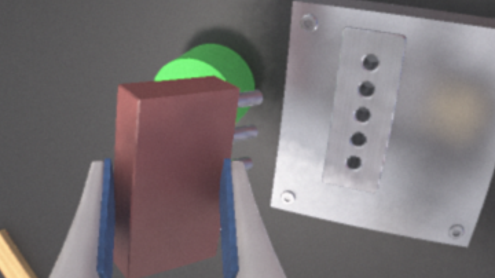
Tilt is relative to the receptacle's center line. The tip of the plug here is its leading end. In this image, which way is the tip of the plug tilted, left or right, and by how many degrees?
Right, 33 degrees
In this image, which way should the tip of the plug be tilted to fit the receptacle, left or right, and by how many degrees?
Left, 33 degrees
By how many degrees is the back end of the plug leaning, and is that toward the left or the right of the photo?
33°, toward the left.
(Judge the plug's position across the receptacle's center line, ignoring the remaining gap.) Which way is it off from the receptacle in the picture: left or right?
Left
